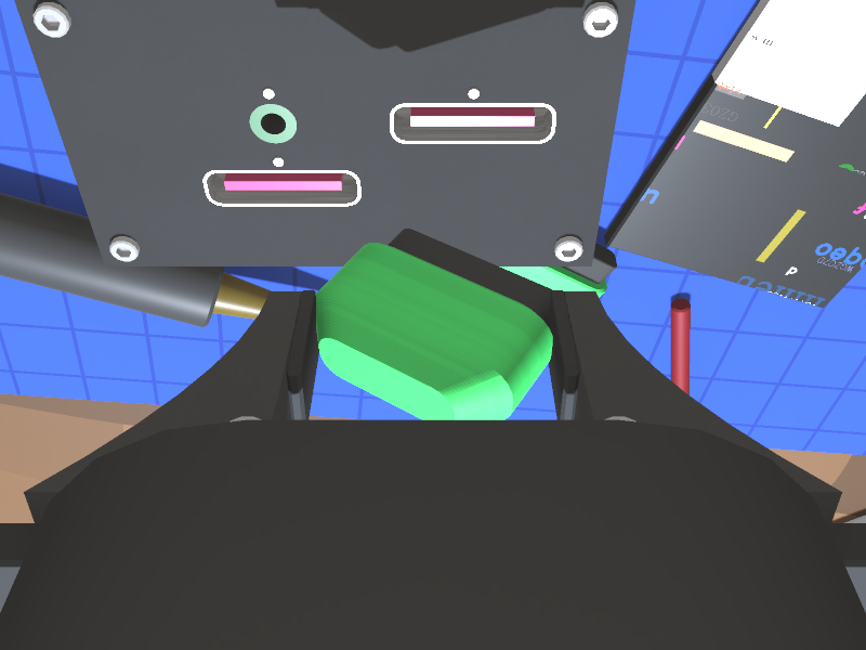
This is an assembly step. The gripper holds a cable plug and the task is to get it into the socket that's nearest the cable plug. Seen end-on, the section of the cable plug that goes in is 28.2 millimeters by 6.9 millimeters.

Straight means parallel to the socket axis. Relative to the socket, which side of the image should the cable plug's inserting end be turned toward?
Left
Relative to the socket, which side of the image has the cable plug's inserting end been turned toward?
Right
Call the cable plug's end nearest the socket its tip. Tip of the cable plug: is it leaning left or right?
Right.
